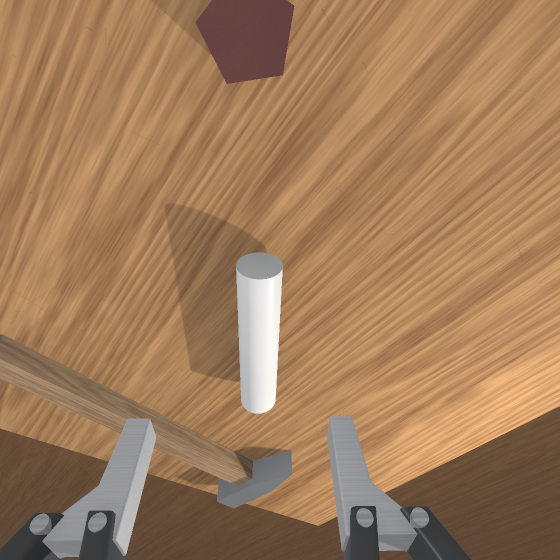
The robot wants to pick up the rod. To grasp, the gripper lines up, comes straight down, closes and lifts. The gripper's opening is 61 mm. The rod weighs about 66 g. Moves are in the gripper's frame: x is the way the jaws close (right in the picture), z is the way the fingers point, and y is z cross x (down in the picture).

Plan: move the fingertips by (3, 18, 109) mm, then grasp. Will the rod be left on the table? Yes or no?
No

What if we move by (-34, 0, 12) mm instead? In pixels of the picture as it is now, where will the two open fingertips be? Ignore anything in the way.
(68, 399) and (233, 398)

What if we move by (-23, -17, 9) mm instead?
(82, 375) and (263, 373)
